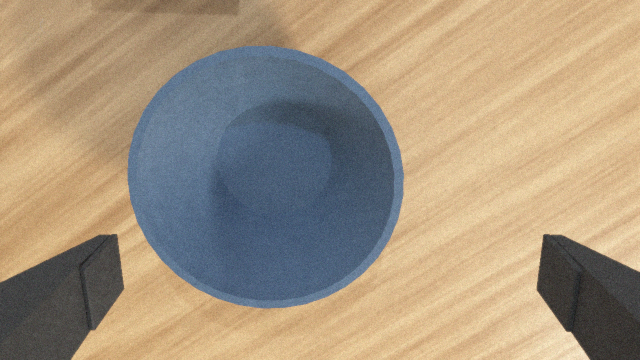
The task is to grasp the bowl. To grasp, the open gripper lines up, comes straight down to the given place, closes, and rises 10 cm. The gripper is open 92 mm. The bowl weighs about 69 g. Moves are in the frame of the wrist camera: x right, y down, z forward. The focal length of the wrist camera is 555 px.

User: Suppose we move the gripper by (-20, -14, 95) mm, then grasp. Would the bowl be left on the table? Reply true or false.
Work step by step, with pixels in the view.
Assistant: Open fingertips: (157, 190) and (392, 189)
Their height above the table: 30 mm
Way in: a finger hits the bowl at (398, 181).
Answer: true
